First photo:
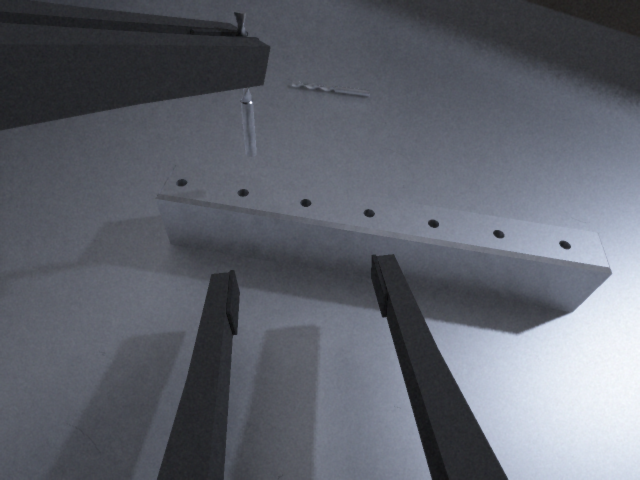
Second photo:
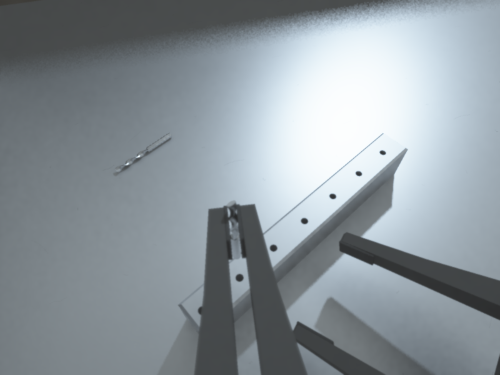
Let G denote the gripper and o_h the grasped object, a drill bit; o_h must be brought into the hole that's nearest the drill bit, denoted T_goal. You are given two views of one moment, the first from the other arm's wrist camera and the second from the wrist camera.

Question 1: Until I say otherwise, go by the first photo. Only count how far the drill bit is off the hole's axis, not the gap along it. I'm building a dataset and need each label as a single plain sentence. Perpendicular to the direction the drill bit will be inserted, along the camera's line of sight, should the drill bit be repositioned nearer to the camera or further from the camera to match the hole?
It should be repositioned nearer to the camera.

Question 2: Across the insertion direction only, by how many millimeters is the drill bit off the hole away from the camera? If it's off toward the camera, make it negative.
+3.7 mm

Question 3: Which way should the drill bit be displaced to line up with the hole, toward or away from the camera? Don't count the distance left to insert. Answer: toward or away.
toward

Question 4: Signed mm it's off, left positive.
-4.9 mm

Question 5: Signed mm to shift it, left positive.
4.9 mm
